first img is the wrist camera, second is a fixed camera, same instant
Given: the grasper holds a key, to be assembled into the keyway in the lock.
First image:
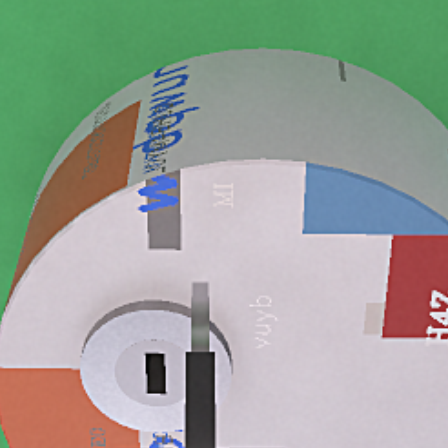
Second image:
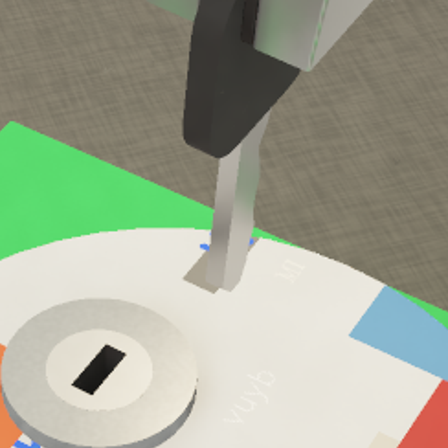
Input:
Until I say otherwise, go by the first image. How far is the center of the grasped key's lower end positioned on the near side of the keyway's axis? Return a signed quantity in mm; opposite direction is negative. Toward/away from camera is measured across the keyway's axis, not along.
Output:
19.5

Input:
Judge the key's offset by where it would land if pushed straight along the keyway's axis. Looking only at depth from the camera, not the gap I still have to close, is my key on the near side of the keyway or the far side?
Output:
It's on the near side.

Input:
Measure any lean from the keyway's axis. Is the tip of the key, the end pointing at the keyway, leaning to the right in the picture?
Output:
No

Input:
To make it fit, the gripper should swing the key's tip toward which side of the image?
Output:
Right

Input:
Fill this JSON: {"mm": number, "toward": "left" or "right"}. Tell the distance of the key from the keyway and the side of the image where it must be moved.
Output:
{"mm": 5.8, "toward": "left"}

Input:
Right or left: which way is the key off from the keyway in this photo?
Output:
It's off to the right.

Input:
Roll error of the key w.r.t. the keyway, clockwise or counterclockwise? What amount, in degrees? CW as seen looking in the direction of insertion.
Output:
clockwise, 1°
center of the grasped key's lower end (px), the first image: [200, 288]
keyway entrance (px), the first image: [155, 373]
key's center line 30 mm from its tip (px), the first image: [200, 410]
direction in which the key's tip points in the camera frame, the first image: [0.00, -0.67, 0.74]
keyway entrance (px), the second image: [99, 369]
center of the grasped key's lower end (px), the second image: [226, 282]
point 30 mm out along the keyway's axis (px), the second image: [101, 198]
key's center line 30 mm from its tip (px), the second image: [249, 112]
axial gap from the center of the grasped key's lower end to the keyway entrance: 3.8 mm
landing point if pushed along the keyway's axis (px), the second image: [225, 302]
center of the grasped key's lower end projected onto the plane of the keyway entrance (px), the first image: [201, 275]

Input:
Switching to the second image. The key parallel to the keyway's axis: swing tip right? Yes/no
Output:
yes

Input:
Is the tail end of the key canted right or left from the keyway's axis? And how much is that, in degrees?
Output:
right, 2°
